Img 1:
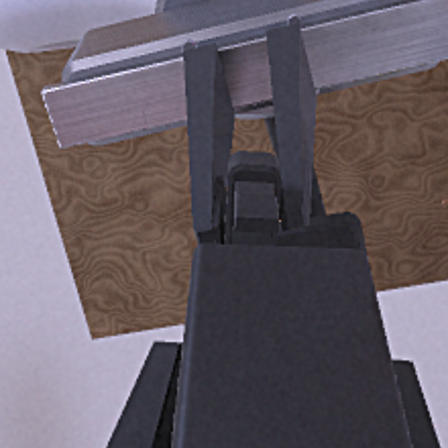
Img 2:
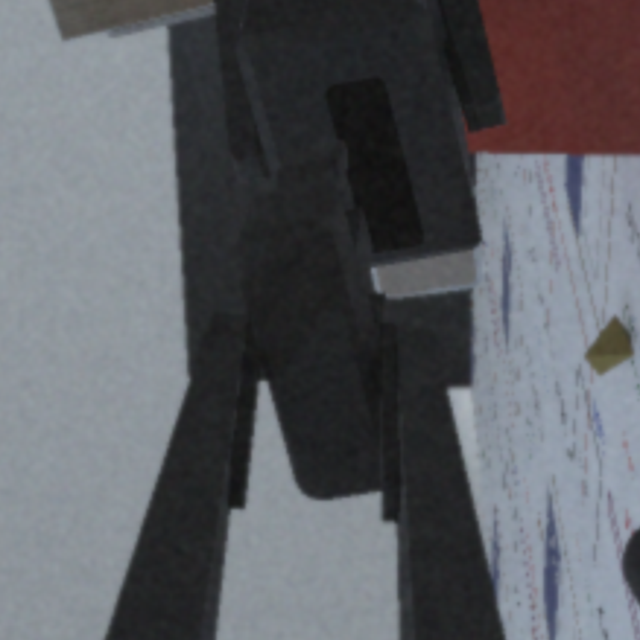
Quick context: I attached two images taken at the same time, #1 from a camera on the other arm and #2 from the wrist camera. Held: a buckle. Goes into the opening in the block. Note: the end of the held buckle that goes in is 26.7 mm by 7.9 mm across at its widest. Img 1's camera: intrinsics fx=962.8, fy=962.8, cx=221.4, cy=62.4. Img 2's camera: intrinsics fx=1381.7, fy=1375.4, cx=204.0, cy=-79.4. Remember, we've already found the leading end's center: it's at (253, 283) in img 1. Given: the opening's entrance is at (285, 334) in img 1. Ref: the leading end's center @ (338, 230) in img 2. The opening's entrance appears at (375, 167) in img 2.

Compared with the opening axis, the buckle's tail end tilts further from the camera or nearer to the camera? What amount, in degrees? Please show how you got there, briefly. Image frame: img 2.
If it were straight, the buckle would be seen about 31° from end-on
It's seen about 21° from end-on
Its tail end leans 31 - 21 = 10° nearer to the camera, so its leading end points further from the camera
Answer: nearer, 10°
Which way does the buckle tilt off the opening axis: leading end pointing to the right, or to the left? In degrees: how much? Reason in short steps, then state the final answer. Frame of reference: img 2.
Leading end at (338, 230)
30 mm back along its center line: (320, 328)
If it were straight, that would be at (334, 371)
The difference has a component of 13.7 px to the left
At about 9.07 px/mm, that's 13.7 / 9.07 = 1.5 mm
Its tail end leans asin(1.5 / 30) = 3° that way, so its leading end points to the right
Answer: right, 3°
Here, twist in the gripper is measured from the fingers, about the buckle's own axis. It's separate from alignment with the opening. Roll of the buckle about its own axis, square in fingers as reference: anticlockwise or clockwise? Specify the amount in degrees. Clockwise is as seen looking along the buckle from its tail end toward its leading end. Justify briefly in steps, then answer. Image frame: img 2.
Across its leading end, its midline runs from (309, 236) to (367, 224)
Square in the fingers, that would run from (308, 228) to (368, 233)
So it's rolled about 17° anticlockwise
Answer: anticlockwise, 17°
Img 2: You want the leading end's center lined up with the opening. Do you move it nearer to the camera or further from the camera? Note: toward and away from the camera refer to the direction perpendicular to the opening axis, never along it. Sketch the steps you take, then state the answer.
Leading end at (338, 230), opening at (375, 167)
Gap along the axis ≈ 15.8 mm
Pushed straight in, it lands at (340, 172)
Its miss has a component of 6.7 px further from the camera
Scale that way ≈ 6.27 px/mm
Offset = 6.7 / 6.27 = 1.1 mm
Answer: nearer
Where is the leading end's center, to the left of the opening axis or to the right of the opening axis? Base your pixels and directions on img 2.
left
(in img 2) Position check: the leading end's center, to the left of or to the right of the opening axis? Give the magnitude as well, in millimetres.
left, 5.0 mm
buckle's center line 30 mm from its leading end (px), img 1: (250, 231)
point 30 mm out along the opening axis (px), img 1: (279, 244)
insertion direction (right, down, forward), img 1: [-0.03, 0.31, -0.95]
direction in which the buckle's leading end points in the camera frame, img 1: [-0.01, 0.13, -0.99]
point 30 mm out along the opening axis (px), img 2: (378, 285)
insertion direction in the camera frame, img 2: [0.11, -0.31, 0.94]
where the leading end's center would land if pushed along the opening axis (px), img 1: (253, 334)
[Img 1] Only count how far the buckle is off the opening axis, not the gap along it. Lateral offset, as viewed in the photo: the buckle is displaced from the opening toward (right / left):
Left
